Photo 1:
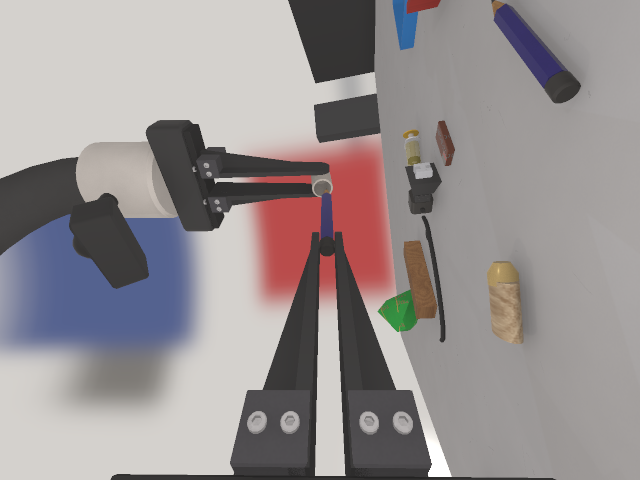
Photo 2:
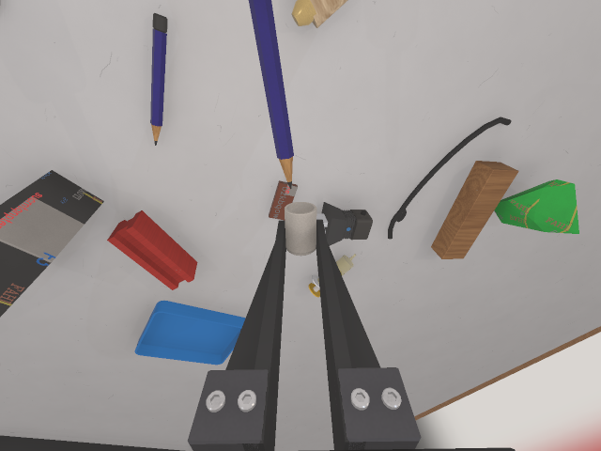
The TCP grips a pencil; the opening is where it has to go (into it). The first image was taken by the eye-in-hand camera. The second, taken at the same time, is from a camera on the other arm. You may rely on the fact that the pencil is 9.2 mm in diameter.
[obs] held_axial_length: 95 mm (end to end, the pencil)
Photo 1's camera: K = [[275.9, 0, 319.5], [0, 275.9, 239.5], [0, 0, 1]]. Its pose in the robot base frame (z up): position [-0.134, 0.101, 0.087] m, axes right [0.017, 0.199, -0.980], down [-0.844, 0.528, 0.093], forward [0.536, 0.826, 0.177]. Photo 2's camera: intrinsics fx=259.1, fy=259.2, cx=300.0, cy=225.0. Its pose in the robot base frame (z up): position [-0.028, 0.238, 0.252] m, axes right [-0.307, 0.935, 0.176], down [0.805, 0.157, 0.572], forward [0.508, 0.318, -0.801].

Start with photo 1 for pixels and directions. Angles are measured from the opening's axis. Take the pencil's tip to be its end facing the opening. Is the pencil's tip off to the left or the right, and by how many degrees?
The right, 3°
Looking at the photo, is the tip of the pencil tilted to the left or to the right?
To the right.
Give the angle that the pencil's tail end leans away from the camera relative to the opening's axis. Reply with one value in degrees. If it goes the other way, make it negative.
-7
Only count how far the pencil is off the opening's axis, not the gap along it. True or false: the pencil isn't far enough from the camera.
True
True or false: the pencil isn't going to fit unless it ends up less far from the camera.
False
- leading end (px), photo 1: [326, 188]
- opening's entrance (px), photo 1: [322, 188]
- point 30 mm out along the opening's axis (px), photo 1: [325, 206]
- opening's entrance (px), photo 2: [300, 207]
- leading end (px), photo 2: [290, 188]
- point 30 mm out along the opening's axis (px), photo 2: [299, 155]
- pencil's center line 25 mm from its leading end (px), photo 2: [283, 144]
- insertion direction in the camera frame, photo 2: [0.01, 0.89, 0.46]
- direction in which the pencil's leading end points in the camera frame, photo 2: [0.13, 0.84, 0.52]
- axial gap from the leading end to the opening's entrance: 10.8 mm
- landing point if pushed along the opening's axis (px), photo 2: [291, 206]
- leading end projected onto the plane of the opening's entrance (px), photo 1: [325, 183]
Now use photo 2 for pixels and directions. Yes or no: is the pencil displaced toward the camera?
No
